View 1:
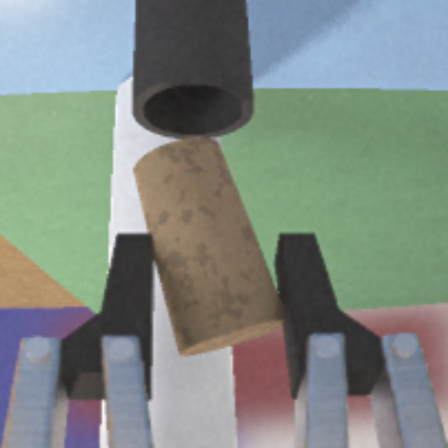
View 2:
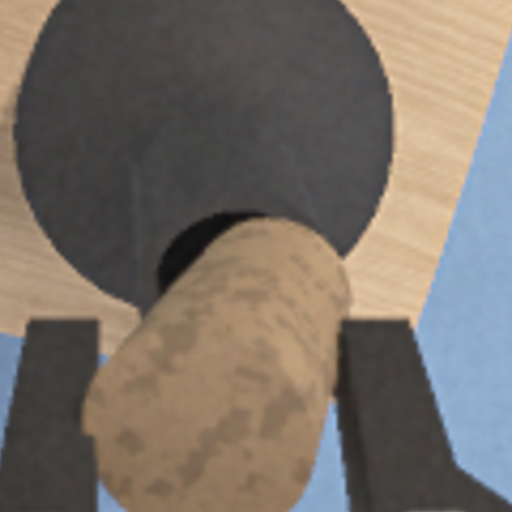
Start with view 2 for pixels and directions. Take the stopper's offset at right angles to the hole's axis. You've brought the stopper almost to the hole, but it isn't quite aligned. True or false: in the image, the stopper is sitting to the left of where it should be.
False
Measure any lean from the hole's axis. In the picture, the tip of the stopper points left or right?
right
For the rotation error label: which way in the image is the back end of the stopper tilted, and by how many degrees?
Left, 15°
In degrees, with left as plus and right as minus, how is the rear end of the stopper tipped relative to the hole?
+15°
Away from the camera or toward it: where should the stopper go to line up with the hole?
Away from it
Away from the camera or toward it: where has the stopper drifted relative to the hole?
Toward it
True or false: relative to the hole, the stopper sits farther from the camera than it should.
False
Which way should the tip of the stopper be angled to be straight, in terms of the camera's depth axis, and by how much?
Toward the camera, 6°
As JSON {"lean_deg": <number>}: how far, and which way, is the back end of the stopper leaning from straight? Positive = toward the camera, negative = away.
{"lean_deg": 6}
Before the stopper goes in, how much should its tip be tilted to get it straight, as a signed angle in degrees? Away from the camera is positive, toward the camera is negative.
-6°
